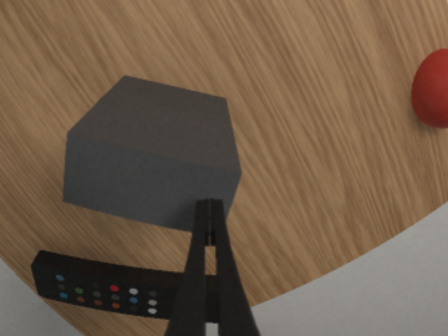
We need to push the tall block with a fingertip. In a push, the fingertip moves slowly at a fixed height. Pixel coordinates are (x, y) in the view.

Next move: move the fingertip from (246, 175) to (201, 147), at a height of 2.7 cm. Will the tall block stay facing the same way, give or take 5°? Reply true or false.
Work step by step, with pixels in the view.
In the view, it goes mostly left.
The center of mass is at (161, 139). Projected to the push's height, it's at (165, 124).
The push's line passes through the center of mass.
Pushing left, through the center of mass, slides it with almost no turn.
Answer: true
